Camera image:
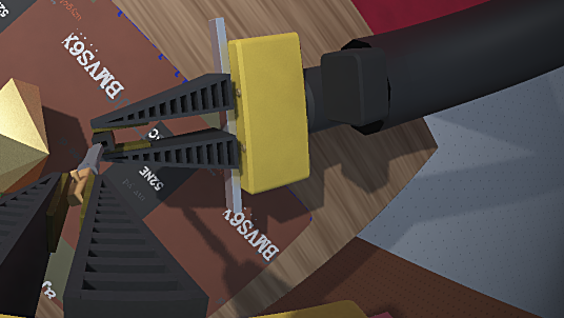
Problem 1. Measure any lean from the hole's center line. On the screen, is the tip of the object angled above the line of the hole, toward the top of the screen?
No
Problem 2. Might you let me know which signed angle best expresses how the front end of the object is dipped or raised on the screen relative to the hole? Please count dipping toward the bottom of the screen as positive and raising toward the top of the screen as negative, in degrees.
+2°
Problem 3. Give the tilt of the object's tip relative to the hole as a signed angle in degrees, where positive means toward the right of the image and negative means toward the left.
+2°
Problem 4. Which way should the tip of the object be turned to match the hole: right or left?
Left
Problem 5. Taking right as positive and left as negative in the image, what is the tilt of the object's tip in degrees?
2°
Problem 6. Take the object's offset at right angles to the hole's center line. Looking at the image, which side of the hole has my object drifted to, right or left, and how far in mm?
Left, 2.5 mm
